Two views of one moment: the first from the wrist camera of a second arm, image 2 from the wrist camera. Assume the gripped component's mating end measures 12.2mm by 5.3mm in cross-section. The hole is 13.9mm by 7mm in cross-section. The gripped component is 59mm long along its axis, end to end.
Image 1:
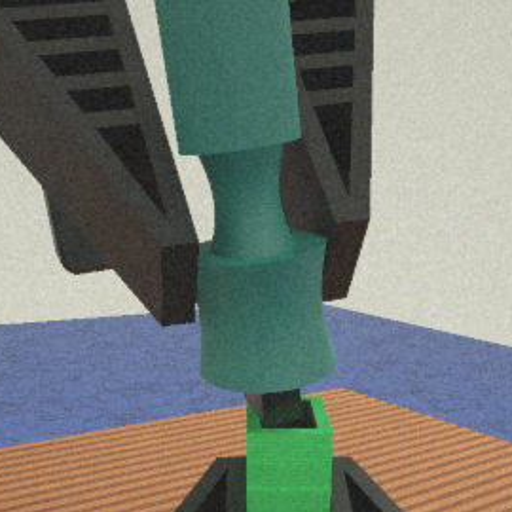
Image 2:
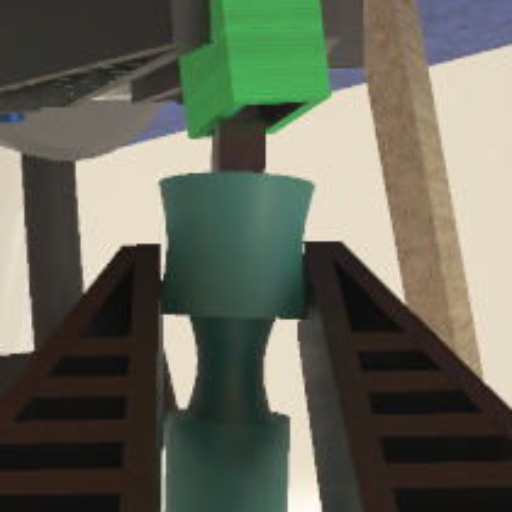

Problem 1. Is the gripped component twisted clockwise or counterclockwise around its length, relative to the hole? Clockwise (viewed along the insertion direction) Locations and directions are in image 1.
Counterclockwise

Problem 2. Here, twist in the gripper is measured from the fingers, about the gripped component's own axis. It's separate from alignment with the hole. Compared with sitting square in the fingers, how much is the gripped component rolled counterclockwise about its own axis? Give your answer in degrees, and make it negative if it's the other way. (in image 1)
-2

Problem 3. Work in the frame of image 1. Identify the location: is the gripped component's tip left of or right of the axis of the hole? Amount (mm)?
2 mm left

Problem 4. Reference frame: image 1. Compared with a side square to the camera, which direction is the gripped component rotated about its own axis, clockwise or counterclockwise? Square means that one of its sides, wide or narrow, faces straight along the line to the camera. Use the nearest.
Counterclockwise

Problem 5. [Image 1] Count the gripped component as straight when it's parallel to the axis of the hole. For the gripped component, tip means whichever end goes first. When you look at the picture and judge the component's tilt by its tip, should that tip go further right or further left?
The tip should go further left.

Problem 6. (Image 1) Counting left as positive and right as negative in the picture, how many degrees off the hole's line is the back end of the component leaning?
8°

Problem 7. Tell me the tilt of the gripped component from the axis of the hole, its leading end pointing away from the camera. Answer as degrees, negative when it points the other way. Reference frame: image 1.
5

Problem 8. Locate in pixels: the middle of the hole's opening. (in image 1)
(286, 412)

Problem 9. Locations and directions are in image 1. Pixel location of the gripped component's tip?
(272, 409)

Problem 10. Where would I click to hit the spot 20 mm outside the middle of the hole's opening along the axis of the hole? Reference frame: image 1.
(289, 266)

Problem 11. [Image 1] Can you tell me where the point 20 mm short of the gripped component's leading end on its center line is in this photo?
(254, 264)

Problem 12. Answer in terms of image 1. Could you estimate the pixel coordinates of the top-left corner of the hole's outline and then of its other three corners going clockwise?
(261, 399), (307, 399), (315, 427), (262, 427)

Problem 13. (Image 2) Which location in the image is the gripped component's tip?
(238, 127)

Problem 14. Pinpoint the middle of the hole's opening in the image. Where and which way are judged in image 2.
(255, 119)

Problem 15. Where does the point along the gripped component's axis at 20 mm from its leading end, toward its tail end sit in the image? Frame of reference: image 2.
(232, 297)

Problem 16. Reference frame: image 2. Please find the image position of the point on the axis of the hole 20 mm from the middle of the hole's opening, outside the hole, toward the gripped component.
(276, 287)

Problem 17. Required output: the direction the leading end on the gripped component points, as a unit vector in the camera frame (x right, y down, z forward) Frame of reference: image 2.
[0.03, -1.00, -0.01]

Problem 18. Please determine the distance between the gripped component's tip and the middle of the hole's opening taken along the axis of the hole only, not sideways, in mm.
1

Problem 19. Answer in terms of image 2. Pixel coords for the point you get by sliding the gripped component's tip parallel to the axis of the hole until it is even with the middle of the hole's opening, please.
(237, 121)

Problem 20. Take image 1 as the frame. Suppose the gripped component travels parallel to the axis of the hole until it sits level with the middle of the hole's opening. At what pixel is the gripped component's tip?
(272, 414)
